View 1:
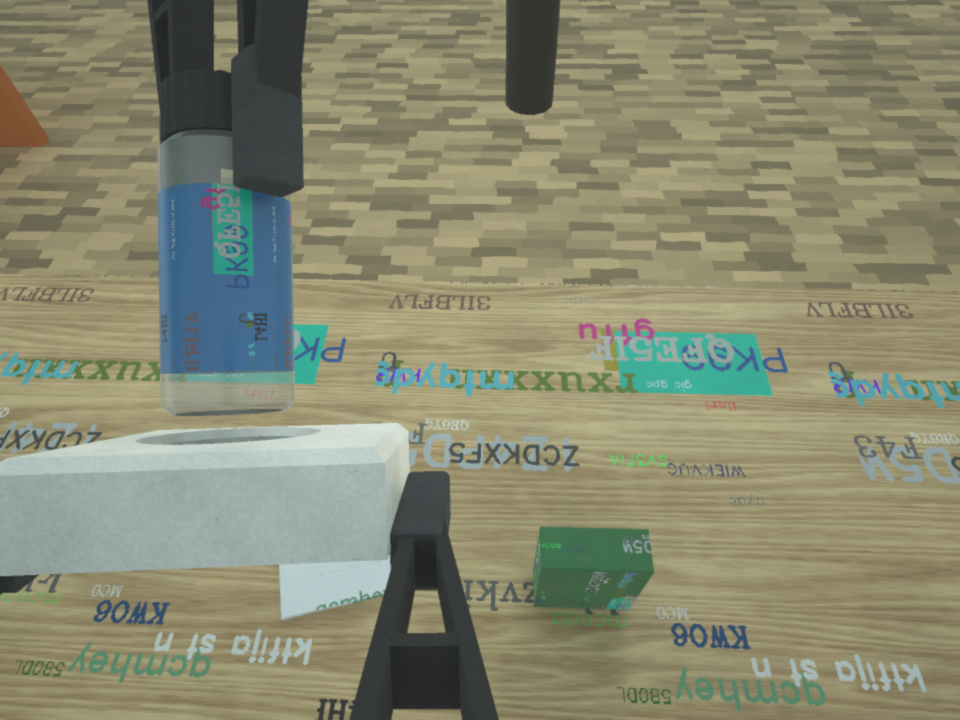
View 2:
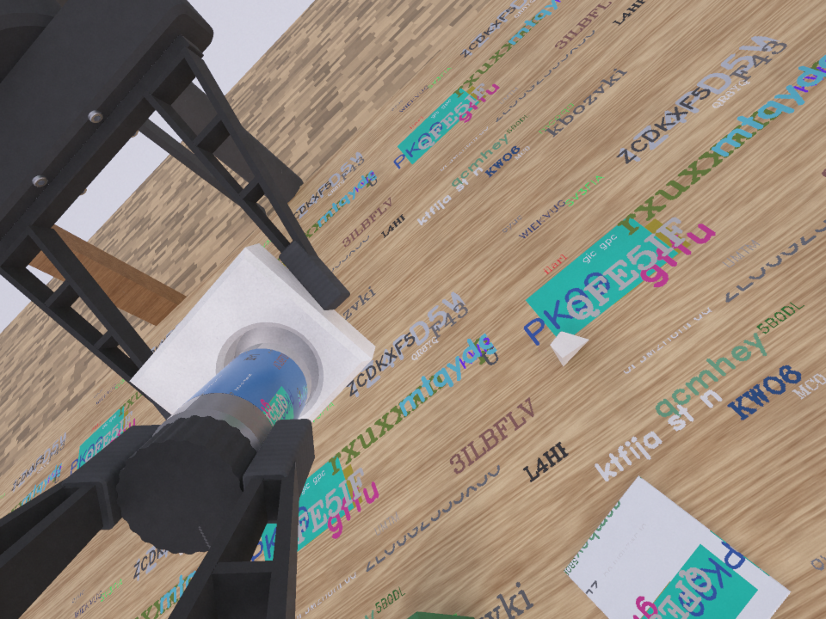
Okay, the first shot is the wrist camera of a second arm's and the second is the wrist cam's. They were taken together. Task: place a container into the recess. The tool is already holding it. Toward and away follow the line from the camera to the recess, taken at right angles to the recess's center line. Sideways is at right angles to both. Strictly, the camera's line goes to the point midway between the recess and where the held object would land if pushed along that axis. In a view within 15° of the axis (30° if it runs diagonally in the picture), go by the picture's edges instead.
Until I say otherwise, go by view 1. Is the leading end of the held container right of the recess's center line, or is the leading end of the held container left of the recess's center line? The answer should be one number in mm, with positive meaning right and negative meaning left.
-0.5
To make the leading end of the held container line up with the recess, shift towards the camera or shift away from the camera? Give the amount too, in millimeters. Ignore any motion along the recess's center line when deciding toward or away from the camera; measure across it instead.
Towards, 2.0 mm
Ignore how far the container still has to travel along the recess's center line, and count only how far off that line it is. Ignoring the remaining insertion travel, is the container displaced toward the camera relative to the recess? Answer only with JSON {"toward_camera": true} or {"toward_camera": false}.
{"toward_camera": false}
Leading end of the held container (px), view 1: (230, 412)
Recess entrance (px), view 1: (233, 434)
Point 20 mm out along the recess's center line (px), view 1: (231, 344)
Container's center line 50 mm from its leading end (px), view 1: (226, 190)
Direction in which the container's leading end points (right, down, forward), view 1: [0.03, 1.00, -0.03]
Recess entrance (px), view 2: (269, 374)
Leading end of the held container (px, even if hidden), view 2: (271, 380)
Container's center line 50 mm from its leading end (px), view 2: (217, 450)
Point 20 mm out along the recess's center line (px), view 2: (252, 395)
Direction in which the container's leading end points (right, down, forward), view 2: [0.00, -0.21, 0.98]
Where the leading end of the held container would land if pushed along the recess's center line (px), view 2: (275, 375)
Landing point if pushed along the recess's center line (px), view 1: (230, 434)
